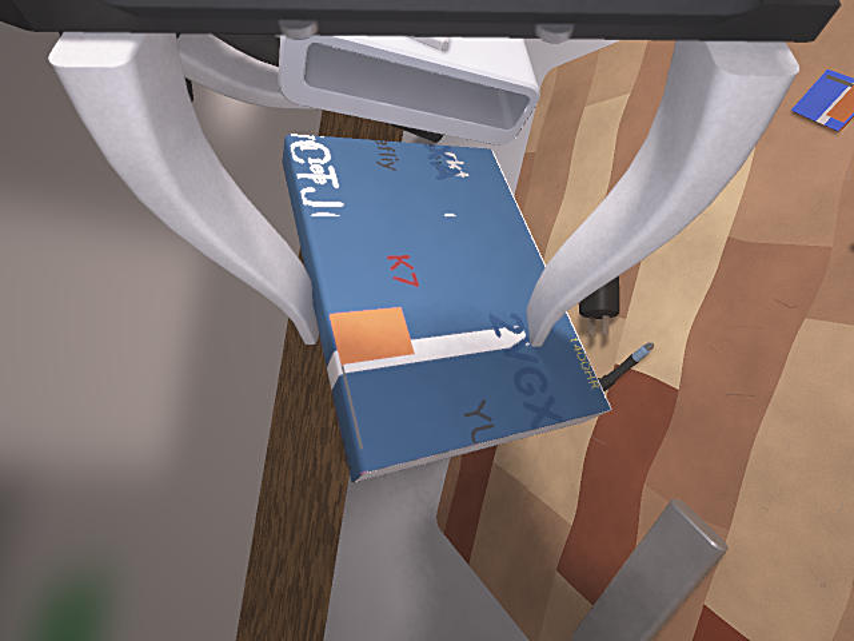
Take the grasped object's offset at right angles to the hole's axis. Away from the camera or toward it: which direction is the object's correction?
Toward the camera.

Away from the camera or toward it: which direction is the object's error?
Away from the camera.

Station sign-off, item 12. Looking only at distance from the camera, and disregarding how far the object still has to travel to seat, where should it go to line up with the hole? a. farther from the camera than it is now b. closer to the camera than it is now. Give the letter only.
b

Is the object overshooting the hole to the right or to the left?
left

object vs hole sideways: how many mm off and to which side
14.6 mm, left

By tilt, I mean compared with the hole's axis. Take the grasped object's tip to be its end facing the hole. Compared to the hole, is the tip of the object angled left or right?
Left.

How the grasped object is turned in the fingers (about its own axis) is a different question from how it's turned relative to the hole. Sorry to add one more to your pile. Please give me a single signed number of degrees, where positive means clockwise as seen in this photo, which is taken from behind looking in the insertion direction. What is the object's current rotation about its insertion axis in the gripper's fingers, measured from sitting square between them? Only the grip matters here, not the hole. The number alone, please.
20.2

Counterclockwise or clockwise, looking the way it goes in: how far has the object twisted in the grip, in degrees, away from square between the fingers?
clockwise, 20.2 degrees

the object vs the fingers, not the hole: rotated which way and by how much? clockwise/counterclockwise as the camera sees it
clockwise, 20.2°

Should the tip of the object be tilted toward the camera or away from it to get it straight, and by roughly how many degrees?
Away from the camera, 2.5°

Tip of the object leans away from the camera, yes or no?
No
